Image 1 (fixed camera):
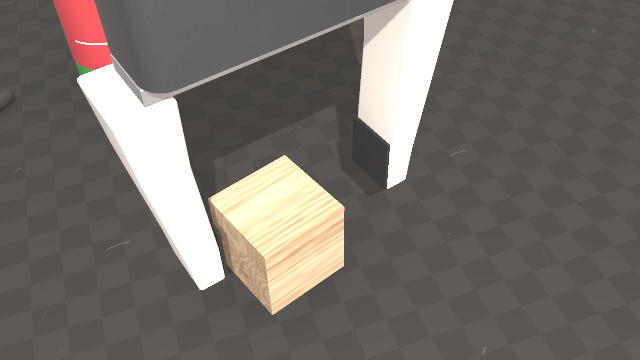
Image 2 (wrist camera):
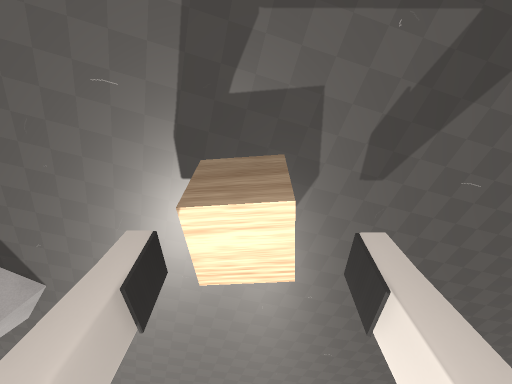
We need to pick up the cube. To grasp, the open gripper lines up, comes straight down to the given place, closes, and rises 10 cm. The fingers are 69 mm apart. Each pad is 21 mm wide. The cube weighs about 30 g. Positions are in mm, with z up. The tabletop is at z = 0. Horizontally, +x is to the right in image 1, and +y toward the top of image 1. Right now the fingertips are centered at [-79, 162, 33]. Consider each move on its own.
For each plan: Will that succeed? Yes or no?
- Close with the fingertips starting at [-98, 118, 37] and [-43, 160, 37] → No
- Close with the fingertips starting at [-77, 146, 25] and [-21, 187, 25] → No
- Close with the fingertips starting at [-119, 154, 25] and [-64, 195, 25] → Yes
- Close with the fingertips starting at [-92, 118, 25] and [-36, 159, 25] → No
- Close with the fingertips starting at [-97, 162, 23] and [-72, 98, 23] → No
